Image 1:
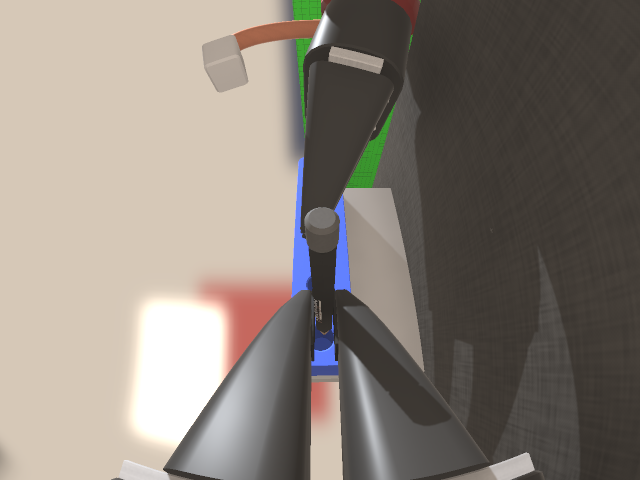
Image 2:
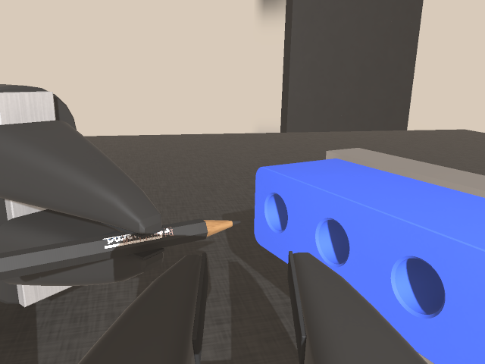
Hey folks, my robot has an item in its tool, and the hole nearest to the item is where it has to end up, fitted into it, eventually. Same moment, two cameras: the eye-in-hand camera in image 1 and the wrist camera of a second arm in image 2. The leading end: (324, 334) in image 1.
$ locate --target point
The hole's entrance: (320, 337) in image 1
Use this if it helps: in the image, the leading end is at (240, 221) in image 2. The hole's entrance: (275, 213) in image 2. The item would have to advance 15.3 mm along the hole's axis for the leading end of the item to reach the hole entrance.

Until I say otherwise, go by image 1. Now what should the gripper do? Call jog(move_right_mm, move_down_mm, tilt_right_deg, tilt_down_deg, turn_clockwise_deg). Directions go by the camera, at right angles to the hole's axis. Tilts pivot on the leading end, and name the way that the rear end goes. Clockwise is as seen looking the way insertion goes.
jog(-2.1, -2.5, 0, 0, 0)
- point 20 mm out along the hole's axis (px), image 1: (319, 327)
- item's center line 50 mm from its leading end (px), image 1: (323, 295)
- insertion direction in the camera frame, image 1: [0.02, 0.57, 0.82]
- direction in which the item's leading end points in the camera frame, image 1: [0.02, 0.57, 0.82]
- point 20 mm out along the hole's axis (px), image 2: (232, 220)
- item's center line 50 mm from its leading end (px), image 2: (111, 245)
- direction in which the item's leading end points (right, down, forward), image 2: [0.87, -0.11, 0.49]
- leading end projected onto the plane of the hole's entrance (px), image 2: (271, 216)
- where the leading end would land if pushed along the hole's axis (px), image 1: (324, 341)
